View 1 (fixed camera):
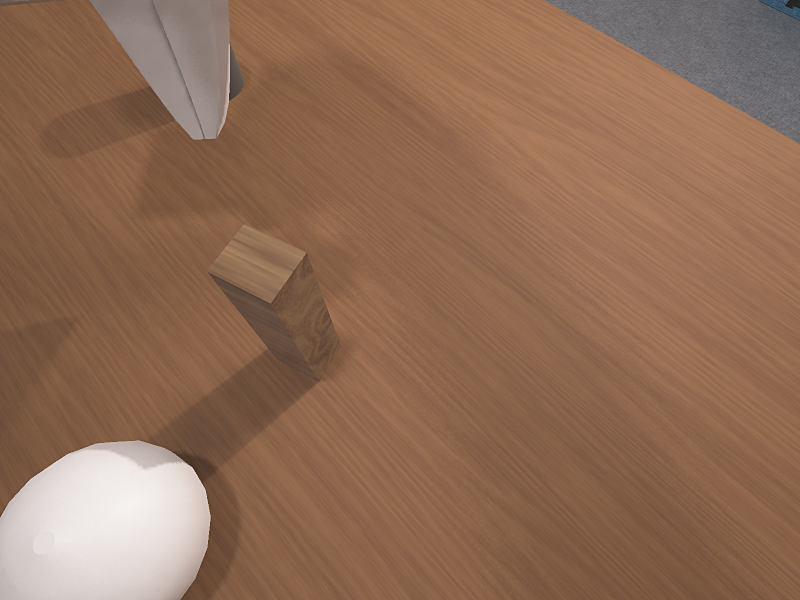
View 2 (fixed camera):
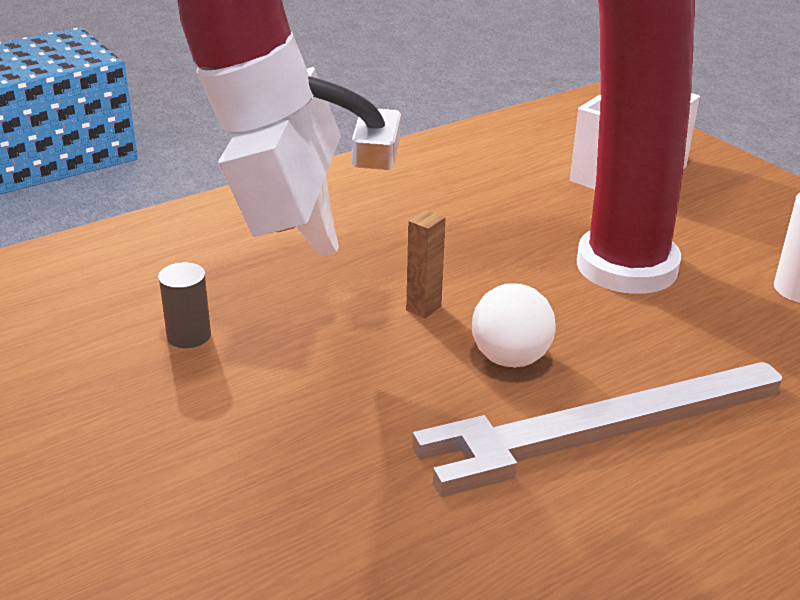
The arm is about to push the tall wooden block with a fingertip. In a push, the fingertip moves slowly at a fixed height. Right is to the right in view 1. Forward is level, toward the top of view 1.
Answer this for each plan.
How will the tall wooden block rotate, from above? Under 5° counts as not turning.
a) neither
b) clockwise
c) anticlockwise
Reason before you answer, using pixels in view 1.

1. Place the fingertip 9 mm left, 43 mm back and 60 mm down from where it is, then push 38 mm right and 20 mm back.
Center of mass: (288, 316)
Path: (223, 292) to (296, 329)
Looking along the push, its line passes 5 mm left of the center of mass.
Pushing on the left turns it clockwise.
Answer: b
